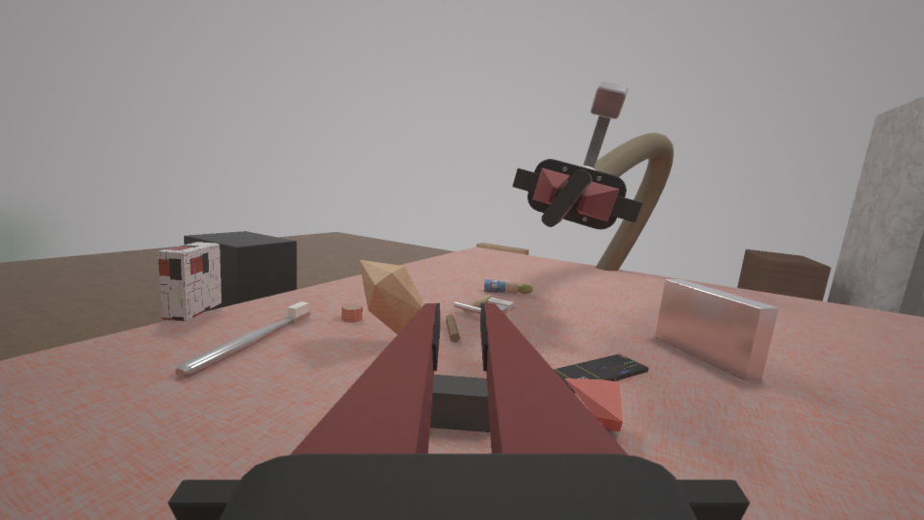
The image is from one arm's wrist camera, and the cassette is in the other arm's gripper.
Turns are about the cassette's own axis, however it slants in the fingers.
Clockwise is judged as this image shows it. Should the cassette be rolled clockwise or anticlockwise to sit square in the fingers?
anticlockwise
